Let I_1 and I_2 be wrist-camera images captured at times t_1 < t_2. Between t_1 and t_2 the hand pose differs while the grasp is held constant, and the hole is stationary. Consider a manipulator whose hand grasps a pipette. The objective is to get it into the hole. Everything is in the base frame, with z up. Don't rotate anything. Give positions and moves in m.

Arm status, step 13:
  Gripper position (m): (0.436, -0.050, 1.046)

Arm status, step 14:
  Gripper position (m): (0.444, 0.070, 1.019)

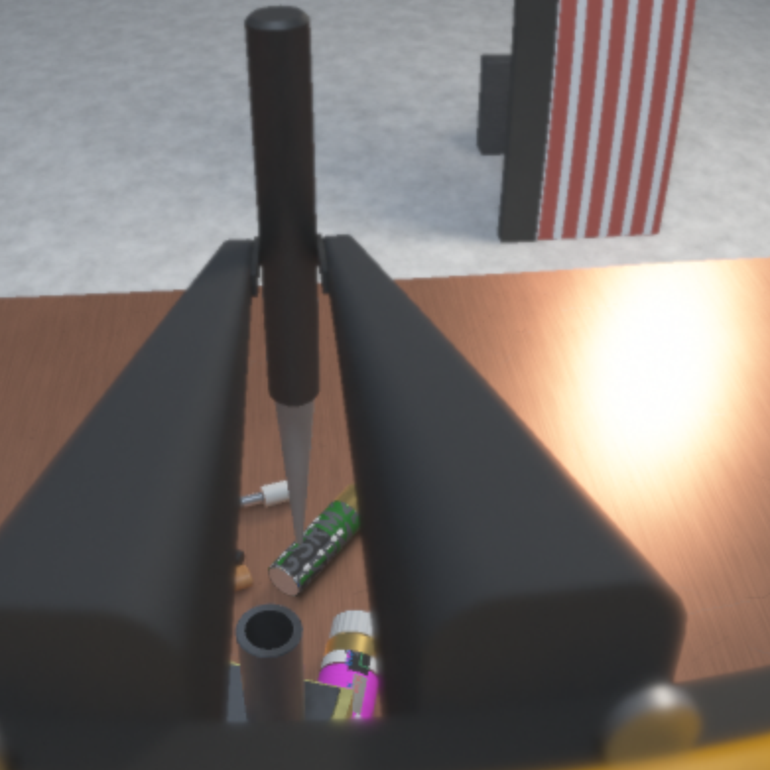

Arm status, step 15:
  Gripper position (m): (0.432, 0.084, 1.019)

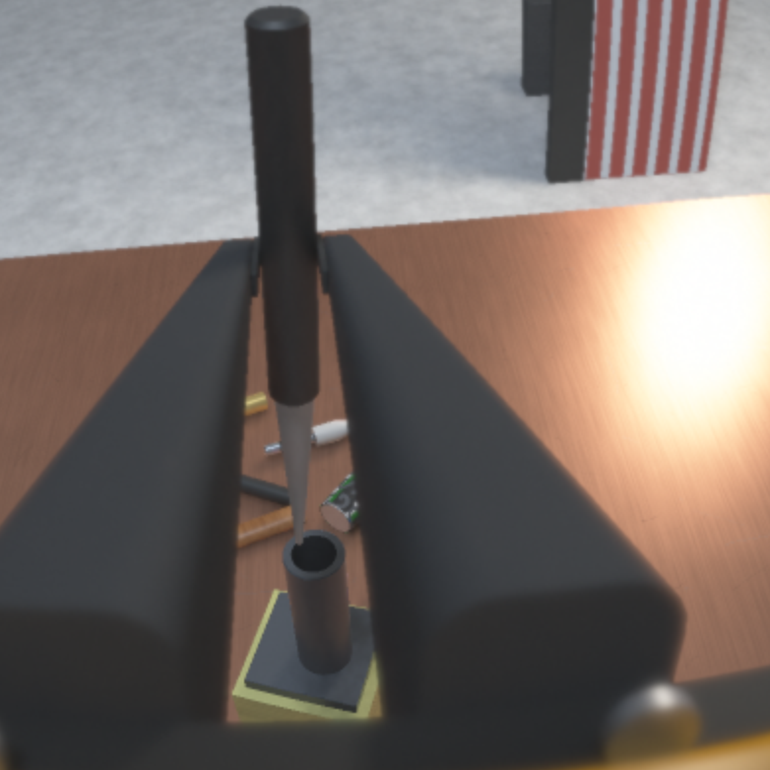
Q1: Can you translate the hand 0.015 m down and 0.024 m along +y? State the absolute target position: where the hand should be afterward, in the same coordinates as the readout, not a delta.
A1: (0.432, 0.108, 1.004)
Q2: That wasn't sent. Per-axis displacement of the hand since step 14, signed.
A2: (-0.012, 0.014, 0.000)
